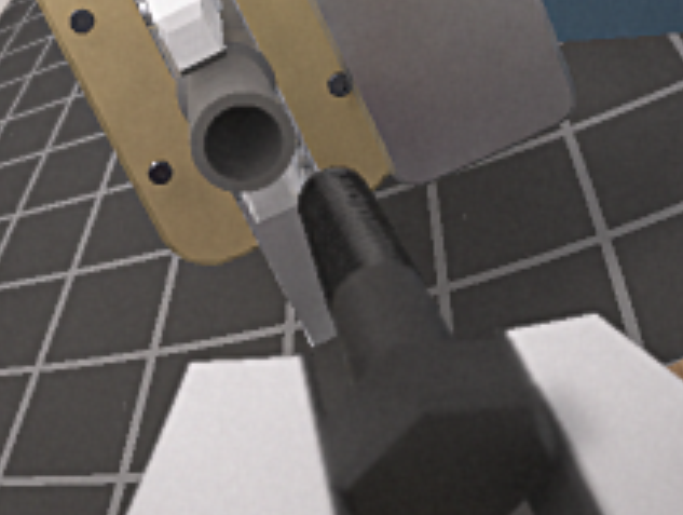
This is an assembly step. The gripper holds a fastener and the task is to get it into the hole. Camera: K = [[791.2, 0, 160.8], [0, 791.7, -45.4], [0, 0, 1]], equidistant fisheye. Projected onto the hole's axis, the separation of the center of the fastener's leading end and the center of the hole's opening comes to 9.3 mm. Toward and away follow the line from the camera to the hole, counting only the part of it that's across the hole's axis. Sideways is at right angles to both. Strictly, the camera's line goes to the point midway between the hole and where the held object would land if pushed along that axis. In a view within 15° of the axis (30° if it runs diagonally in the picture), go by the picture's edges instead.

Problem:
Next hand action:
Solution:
Swing the fastener's rear end 2° to the right and 2° nearer to the camera, pivoting on its tip. Move the fastener 6.4 mm to the left and 7.1 mm nearer to the camera. Then slide it straight in.
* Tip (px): [333, 200]
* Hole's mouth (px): [243, 143]
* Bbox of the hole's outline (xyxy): [203, 104, 282, 180]
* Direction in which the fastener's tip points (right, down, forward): [0.04, -0.09, 1.00]
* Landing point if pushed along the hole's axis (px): [318, 173]
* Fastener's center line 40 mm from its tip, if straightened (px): [457, 419]
